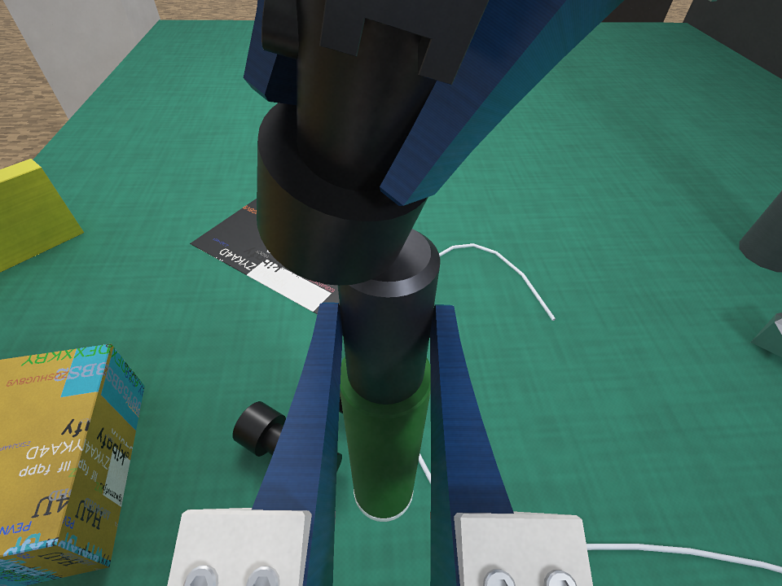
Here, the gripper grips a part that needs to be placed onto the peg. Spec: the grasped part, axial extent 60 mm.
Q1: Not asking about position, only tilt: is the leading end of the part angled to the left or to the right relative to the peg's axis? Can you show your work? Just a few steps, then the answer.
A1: Leading end at [332, 223]
30 mm back along its center line: [371, 70]
If it were straight, that would be at [313, 38]
The difference has a component of 57.4 px to the right
At about 8.0 px/mm, that's 57.4 / 8.0 = 7.2 mm
Its tail end leans asin(7.2 / 30) = 14° that way, so its leading end points to the left
So: left

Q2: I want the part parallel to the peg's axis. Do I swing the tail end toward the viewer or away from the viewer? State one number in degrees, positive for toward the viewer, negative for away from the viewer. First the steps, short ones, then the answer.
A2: If it were straight, the part would be seen about 52° from end-on
It's seen about 40° from end-on
Its tail end leans 52 - 40 = 12° toward the viewer, so its leading end points away from the viewer
So: -12
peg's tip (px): [387, 250]
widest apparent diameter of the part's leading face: 148 px
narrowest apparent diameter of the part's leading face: 114 px
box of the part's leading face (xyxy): [256, 169, 402, 286]
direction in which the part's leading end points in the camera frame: [-0.27, 0.49, 0.83]
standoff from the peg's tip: 7.2 mm
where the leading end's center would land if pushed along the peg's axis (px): [335, 252]
